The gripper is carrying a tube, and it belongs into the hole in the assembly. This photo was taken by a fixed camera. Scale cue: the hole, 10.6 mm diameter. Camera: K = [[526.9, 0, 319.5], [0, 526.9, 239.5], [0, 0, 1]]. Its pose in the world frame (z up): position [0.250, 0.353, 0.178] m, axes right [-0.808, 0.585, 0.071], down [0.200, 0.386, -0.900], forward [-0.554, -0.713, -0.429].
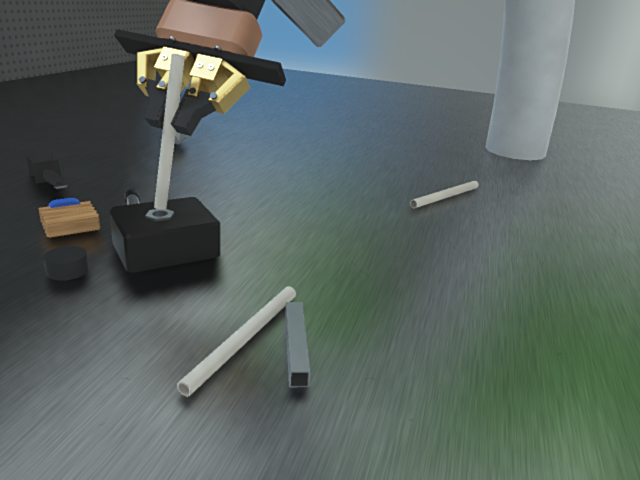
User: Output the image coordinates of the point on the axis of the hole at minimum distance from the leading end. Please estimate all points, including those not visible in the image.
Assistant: [159, 208]

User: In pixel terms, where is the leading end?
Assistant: [160, 207]

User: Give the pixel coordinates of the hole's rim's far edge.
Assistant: [159, 210]

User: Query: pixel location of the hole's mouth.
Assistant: [160, 213]

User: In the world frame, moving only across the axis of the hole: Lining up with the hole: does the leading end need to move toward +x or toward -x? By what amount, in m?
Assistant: +x, 0.001 m

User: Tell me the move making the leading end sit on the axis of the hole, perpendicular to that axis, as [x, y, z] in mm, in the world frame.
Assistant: [0.8, 1.0, 0.0]

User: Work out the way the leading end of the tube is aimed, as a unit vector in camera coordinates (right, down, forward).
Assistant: [-0.22, 0.91, 0.36]

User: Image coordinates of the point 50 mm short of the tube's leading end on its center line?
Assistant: [168, 137]

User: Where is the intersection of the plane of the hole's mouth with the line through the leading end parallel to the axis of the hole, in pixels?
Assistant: [160, 212]

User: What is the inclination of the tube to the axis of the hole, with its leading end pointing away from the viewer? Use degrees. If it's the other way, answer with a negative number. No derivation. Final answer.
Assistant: -1

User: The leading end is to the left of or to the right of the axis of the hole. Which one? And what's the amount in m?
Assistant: 0.000 m

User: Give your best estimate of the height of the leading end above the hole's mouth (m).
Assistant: 0.004 m

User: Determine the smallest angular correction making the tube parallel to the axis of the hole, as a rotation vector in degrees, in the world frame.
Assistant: [2, 9, 0]

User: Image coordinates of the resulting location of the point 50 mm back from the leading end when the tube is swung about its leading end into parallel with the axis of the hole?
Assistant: [155, 136]

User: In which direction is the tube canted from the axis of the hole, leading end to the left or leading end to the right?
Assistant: Left

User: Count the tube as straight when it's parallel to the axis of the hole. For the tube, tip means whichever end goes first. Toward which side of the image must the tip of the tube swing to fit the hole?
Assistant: Right

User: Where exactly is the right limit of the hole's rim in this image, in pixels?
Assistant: [167, 213]

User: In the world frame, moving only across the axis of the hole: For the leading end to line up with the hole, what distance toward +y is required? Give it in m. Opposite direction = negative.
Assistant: 0.001
